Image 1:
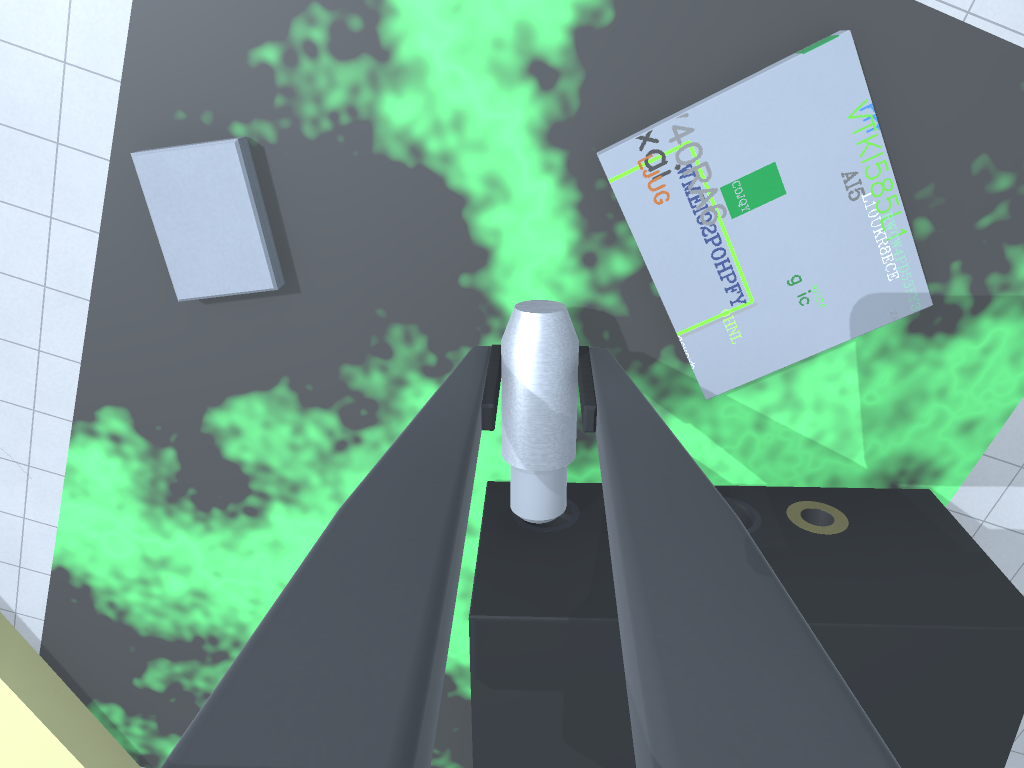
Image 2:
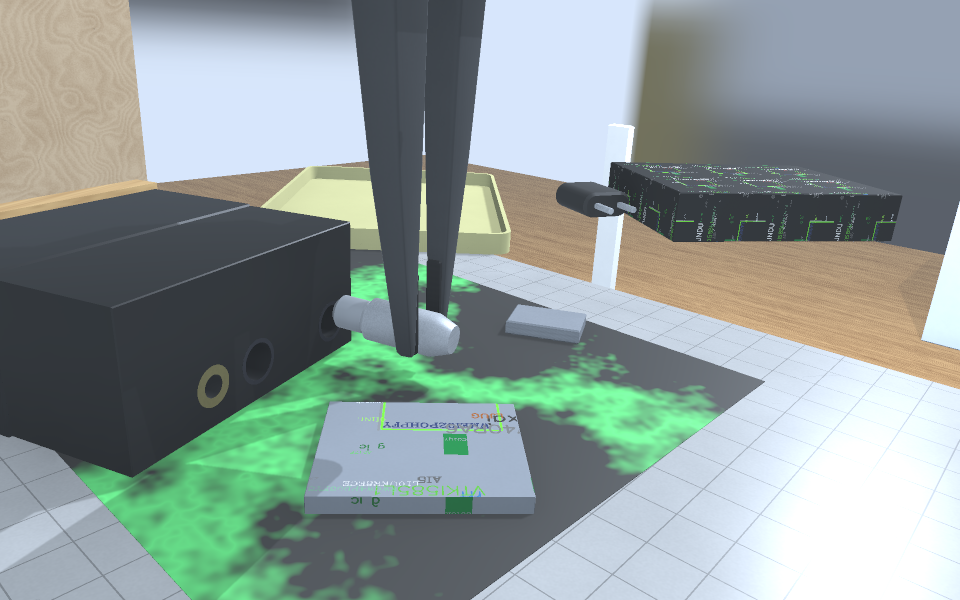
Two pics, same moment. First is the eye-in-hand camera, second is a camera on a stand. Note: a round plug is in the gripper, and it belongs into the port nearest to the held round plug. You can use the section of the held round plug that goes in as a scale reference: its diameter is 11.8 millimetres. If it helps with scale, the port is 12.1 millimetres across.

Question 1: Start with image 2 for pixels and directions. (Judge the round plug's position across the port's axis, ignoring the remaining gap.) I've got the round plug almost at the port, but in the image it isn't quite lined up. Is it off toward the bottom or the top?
top
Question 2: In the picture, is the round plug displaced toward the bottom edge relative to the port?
No
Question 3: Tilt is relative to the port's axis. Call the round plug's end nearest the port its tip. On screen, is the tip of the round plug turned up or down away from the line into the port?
up
